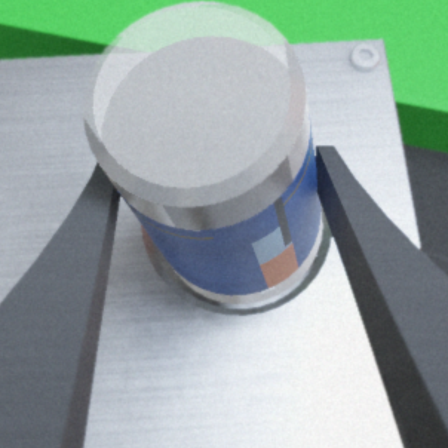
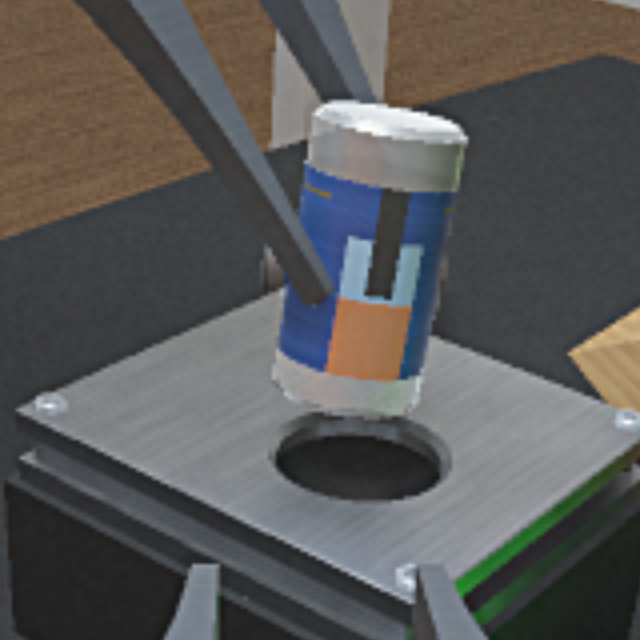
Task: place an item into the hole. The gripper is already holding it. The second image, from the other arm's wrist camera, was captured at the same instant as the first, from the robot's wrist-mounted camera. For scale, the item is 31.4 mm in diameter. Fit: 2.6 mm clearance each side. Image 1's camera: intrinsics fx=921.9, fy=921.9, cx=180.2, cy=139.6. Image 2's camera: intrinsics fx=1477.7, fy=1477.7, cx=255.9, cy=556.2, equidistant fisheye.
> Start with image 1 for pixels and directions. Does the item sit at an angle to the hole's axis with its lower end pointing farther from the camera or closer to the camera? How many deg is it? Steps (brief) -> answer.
Lower end at [242, 227]
50 mm back along its center line: [202, 126]
If it were straight, that would be at [262, 116]
The difference has a component of 17.3 px closer to the camera
At about 6.09 px/mm, that's 17.3 / 6.09 = 2.8 mm
Its back end leans asin(2.8 / 50) = 3° that way, so its lower end points farther from the camera
=> farther, 3°

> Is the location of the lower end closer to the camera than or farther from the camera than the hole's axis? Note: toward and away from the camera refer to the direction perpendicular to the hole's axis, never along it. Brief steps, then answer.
Image 1: lower end at [242, 227], hole at [236, 221]
Image 2: lower end at [343, 395], hole at [360, 453]
Let g be the gap along the axis, d the offset away from image 1's camera, and s the offset to the right in image 1
s ≈ 1.3 mm
In image 1 it looks -1.1 mm out along the axis: 0.34 g + 0.94 d - 0.01 s = -1.1
In image 2 it looks 12.0 mm out along the axis: 0.87 g - 0.37 d - 0.32 s = 12.0
Solving: g = 11.9 mm, d = -5.5 mm
=> closer

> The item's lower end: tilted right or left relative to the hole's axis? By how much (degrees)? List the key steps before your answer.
Lower end at [242, 227]
50 mm back along its center line: [202, 126]
If it were straight, that would be at [262, 116]
The difference has a component of 57.5 px left
At about 6.77 px/mm, that's 57.5 / 6.77 = 8.5 mm
Its back end leans asin(8.5 / 50) = 10° that way, so its lower end points right
=> right, 10°
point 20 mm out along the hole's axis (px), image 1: [242, 186]
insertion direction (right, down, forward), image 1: [0.00, 0.41, 0.91]
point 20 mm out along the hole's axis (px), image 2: [367, 370]
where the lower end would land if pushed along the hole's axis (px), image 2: [340, 443]
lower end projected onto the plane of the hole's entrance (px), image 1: [238, 246]

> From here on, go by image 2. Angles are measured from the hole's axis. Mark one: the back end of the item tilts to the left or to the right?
right
